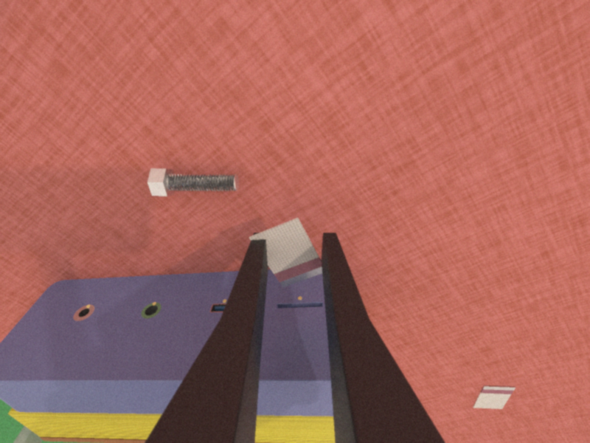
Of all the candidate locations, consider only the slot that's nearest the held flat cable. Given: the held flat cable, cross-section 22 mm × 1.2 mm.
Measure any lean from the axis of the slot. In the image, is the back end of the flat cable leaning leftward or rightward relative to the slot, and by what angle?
Leftward, 15°
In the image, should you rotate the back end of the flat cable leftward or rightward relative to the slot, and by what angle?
Rightward, 15°
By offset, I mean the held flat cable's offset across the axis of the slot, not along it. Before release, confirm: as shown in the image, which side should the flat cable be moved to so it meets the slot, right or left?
Left
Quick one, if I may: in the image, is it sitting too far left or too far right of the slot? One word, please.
right
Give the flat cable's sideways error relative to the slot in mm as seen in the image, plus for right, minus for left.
+4.8 mm
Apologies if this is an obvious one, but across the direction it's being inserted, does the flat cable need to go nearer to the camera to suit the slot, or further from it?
further
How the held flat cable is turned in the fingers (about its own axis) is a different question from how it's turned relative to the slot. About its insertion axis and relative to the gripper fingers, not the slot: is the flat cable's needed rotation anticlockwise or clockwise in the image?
clockwise
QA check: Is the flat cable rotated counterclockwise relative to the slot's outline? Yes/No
Yes
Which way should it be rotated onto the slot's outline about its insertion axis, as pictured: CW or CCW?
CW
